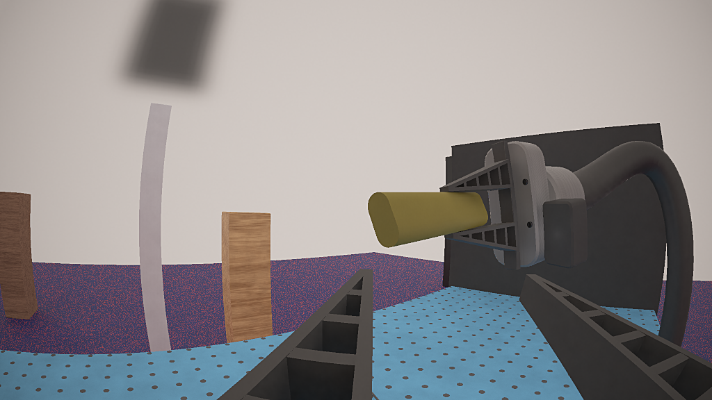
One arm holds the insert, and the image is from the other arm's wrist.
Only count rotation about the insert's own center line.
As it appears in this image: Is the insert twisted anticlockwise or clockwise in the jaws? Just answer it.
anticlockwise
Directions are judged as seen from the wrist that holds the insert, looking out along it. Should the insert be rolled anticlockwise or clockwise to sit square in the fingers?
anticlockwise
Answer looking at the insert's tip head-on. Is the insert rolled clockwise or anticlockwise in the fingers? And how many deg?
18 degrees anticlockwise
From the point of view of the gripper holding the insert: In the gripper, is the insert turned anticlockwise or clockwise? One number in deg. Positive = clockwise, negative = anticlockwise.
18
